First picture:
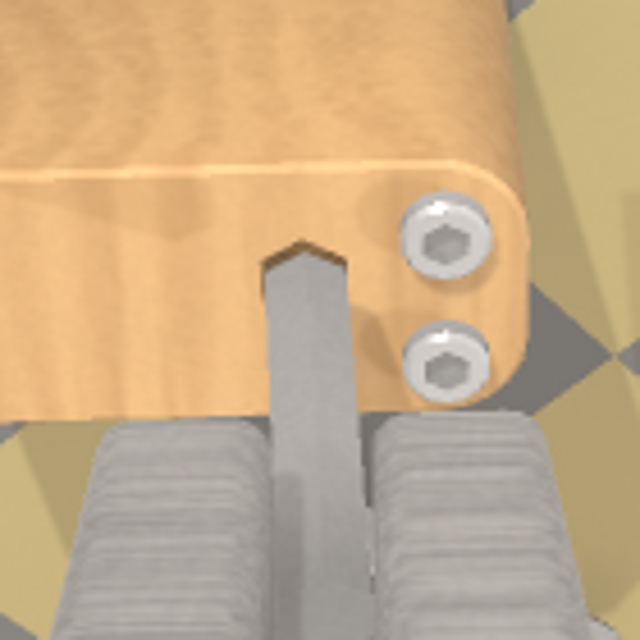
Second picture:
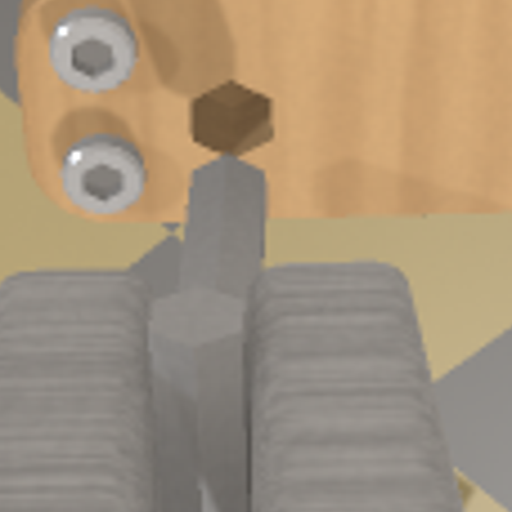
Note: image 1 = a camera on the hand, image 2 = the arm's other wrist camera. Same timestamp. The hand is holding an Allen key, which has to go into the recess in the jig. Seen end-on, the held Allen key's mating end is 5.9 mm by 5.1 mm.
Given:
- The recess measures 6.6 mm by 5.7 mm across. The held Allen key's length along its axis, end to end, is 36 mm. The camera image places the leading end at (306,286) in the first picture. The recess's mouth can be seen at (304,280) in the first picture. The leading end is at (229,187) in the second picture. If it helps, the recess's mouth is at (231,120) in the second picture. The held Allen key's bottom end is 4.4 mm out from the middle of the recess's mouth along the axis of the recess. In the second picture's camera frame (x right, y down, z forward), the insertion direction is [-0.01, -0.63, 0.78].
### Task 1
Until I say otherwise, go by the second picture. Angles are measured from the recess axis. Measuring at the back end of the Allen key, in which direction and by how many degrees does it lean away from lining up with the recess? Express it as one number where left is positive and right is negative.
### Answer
+3°
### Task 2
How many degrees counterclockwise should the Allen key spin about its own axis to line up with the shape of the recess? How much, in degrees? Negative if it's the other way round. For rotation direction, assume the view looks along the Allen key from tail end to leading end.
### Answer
0
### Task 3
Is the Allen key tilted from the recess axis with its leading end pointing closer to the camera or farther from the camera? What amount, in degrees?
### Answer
2° farther
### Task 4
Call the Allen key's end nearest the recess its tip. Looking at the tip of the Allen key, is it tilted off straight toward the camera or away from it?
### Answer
Away
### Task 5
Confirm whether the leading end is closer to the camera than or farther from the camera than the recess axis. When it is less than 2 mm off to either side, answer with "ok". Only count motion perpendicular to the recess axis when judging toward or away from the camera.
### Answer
Farther
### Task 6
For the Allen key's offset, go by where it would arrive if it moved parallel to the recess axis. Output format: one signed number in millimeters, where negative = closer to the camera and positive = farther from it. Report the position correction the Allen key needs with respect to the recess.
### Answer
-3
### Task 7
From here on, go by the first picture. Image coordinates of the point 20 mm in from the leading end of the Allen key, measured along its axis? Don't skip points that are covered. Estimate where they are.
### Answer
(319,499)
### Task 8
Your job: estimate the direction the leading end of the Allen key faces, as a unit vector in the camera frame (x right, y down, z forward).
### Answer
[-0.06, -0.70, 0.72]
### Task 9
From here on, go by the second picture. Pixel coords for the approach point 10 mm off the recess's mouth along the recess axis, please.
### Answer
(232,199)
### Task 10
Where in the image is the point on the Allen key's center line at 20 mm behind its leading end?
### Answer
(215,352)
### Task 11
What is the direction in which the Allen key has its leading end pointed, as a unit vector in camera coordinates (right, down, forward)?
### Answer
[0.04, -0.60, 0.80]
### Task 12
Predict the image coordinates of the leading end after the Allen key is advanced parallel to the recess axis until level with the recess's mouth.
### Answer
(229,153)
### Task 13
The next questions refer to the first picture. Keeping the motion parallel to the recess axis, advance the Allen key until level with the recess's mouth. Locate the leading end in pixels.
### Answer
(306,246)
